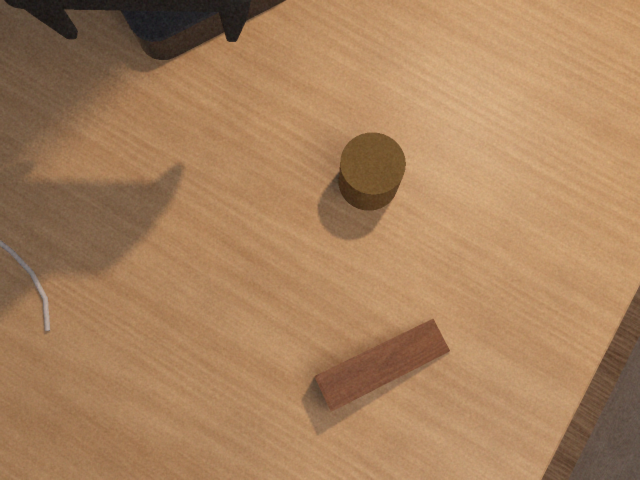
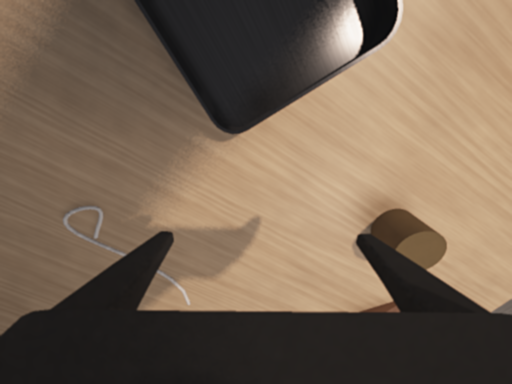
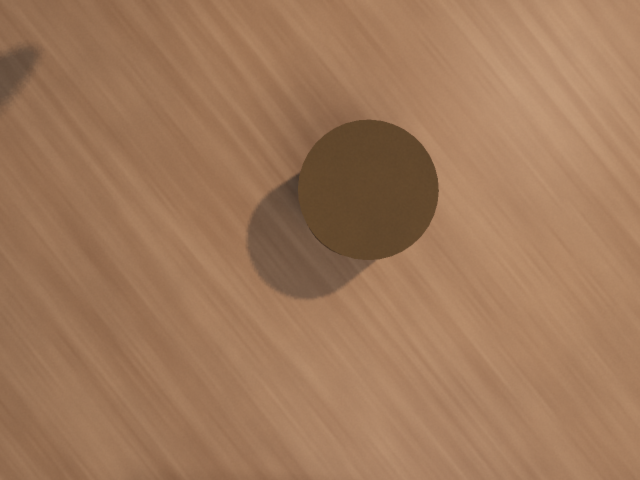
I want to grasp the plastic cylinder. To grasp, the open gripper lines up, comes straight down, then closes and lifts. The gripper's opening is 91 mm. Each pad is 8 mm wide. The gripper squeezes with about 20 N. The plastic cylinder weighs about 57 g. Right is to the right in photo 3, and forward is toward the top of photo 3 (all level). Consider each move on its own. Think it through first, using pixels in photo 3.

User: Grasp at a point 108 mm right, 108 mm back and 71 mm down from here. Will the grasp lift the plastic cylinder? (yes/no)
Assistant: Open fingertips: (233, 160) and (485, 255)
Their height above the table: 30 mm
Way in: clear.
The fingers overlap it by 11 mm from their tips.
Width at the pads: 43 mm
Once gripped, the pads press on it about 5° from head-on.
Weight: about 57 g
Center of mass: (363, 195), 6 mm horizontally from the middle of where it's gripped
The pads can hold that.
Answer: yes

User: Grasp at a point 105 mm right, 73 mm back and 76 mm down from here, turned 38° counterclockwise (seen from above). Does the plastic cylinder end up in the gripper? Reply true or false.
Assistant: Open fingertips: (224, 146) and (473, 69)
Their height above the table: 25 mm
Way in: clear.
Between the pads: nothing. They close 4 mm to the side of it.
Answer: false

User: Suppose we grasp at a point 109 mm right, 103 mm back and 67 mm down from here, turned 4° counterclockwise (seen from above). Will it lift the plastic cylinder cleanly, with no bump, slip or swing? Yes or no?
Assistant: Open fingertips: (231, 153) and (494, 230)
Their height above the table: 34 mm
Way in: clear.
The fingers overlap it by 7 mm from their tips.
Width at the pads: 44 mm
Once gripped, the pads press on it head-on.
Weight: about 57 g
Center of mass: (363, 195), 1 mm horizontally from the middle of where it's gripped
The pads can hold that.
Answer: Yes

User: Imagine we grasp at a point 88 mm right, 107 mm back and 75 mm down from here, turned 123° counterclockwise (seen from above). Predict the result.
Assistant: Open fingertips: (271, 77) and (327, 335)
Their height above the table: 27 mm
Way in: clear.
The fingers overlap it by 14 mm from their tips.
They meet a corner or a slope.
That's too steep for friction to hold.
Answer: It slips out as the fingers close.

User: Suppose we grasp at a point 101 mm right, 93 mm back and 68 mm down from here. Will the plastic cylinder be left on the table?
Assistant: Open fingertips: (211, 112) and (467, 208)
Their height above the table: 33 mm
Way in: clear.
The fingers overlap it by 8 mm from their tips.
Width at the pads: 43 mm
Once gripped, the pads press on it about 15° from head-on.
Weight: about 57 g
Center of mass: (363, 195), 7 mm horizontally from the middle of where it's gripped
The pads can hold that.
Answer: No

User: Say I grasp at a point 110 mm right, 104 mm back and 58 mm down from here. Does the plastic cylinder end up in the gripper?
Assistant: Open fingertips: (233, 142) and (504, 244)
Their height above the table: 43 mm
Way in: clear.
Between the pads: nothing. They close 2 mm short of it.
Answer: No.

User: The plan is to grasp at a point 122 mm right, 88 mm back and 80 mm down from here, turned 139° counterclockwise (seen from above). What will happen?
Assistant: Open fingertips: (335, 41) and (457, 265)
Their height above the table: 21 mm
Way in: clear.
The fingers overlap it by 20 mm from their tips.
They meet a corner or a slope.
That's too steep for friction to hold.
Answer: It slips out as the fingers close.
